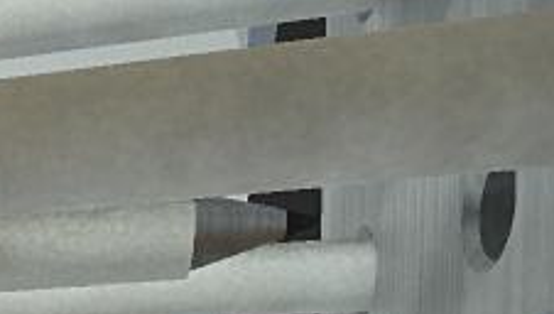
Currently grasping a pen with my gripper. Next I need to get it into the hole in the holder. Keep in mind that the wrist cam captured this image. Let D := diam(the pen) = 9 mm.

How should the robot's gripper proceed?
It's lined up and straight, so slide it straight in.
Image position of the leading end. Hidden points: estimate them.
[316, 221]
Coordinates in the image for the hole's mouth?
[487, 208]
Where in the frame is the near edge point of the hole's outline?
[510, 206]
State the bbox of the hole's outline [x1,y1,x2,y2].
[465, 153, 510, 261]
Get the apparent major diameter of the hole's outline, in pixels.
110
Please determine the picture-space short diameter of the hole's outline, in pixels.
42
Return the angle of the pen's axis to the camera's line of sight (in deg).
77
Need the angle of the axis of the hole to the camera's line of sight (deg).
71
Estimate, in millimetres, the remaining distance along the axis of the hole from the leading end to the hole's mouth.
13.6 mm
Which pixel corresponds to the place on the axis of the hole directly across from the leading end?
[316, 222]
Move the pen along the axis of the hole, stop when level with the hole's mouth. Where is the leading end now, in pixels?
[487, 207]
